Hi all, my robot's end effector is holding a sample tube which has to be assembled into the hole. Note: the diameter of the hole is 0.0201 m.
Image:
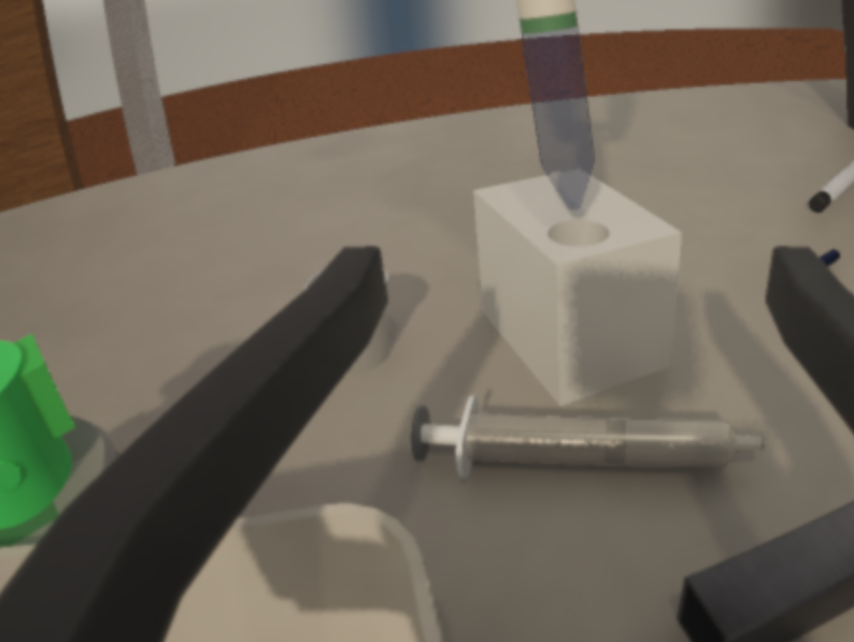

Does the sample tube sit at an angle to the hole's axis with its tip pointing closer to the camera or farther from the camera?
Closer
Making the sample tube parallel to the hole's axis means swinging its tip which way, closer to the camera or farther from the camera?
Farther
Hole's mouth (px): (578, 232)
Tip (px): (574, 207)
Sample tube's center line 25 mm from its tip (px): (563, 131)
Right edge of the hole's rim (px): (609, 232)
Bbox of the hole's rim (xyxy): [547, 219, 609, 246]
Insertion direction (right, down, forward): [0.00, 0.86, 0.52]
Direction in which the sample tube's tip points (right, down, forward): [0.13, 0.88, 0.45]
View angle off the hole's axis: 64.4 degrees
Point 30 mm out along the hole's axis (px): (578, 144)
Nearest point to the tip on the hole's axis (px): (578, 206)
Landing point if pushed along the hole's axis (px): (574, 233)
